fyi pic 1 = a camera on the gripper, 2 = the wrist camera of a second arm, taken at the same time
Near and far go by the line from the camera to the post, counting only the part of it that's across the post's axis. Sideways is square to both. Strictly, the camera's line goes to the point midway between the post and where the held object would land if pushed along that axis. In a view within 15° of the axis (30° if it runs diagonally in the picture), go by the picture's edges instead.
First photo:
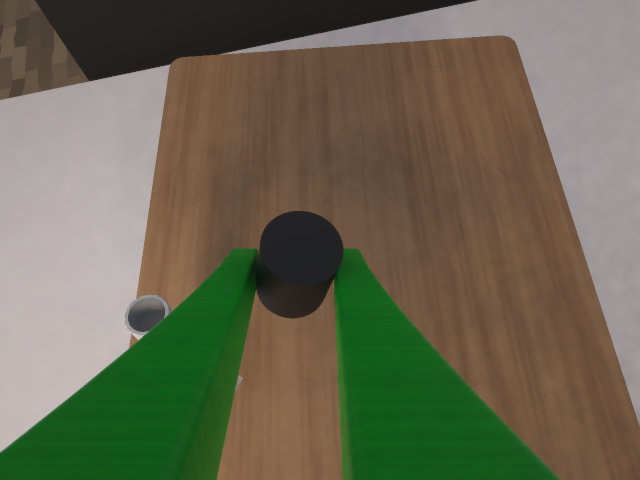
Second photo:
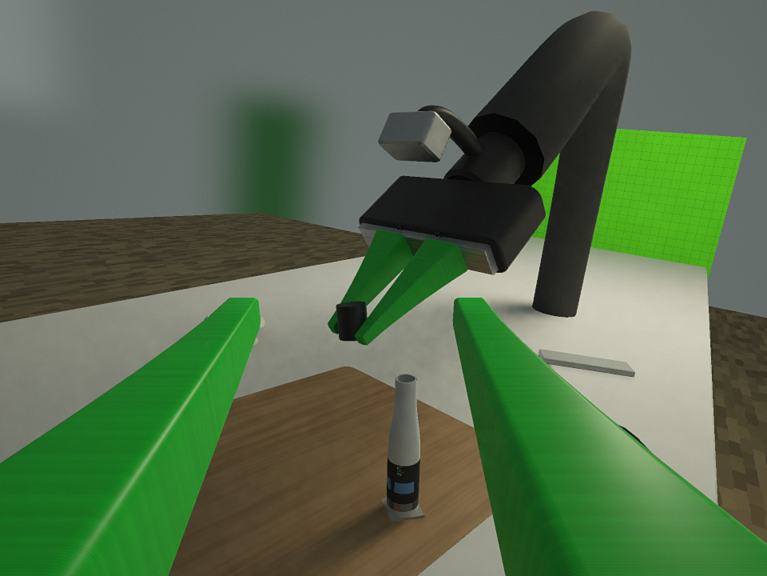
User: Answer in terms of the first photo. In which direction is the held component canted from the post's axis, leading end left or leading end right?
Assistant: left
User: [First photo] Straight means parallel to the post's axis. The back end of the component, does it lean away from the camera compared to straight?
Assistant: No
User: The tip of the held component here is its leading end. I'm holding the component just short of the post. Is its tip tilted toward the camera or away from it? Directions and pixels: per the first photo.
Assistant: Away from the camera.
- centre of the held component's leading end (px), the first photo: [291, 284]
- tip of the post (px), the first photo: [146, 314]
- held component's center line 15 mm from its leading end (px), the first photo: [298, 258]
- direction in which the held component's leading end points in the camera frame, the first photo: [-0.17, 0.48, 0.86]
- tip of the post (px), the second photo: [406, 378]
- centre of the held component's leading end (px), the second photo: [354, 337]
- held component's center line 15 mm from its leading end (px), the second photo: [351, 313]
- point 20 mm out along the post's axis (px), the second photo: [407, 345]
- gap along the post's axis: 13.6 mm
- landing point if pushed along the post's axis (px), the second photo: [354, 358]
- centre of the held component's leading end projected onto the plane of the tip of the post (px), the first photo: [294, 305]
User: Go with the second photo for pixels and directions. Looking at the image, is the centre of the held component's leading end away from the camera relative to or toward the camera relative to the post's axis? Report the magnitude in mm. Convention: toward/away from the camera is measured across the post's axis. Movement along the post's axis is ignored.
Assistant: away, 27.3 mm
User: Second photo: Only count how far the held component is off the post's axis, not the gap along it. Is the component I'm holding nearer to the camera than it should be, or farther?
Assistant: It's farther than it should be.
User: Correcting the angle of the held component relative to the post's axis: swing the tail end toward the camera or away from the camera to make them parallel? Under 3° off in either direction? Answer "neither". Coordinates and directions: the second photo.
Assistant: toward
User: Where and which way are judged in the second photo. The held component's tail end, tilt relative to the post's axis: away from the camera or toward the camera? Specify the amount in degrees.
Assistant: away, 8°
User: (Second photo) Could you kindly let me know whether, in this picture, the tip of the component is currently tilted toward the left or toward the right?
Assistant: The tip is tilted toward the right.
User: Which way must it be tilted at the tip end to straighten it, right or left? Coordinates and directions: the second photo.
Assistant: left
